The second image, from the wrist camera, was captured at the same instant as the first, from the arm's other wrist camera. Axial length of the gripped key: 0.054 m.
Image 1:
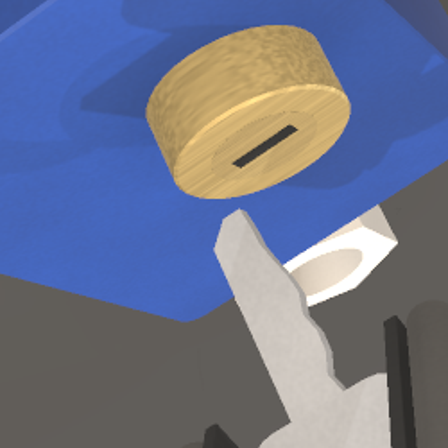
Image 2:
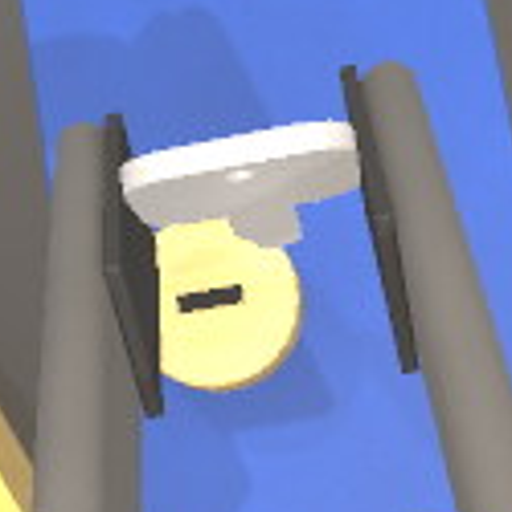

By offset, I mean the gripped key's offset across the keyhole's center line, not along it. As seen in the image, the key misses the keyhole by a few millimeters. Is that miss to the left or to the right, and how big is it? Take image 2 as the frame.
To the right, 8.7 mm
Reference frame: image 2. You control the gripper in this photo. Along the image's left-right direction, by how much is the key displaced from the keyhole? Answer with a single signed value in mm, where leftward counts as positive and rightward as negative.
-8.7 mm
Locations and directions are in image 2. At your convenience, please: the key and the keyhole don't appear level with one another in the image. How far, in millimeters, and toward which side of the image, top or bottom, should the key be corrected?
Toward the bottom, 7.4 mm
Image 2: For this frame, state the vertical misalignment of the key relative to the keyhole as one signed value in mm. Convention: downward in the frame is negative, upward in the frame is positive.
+7.4 mm
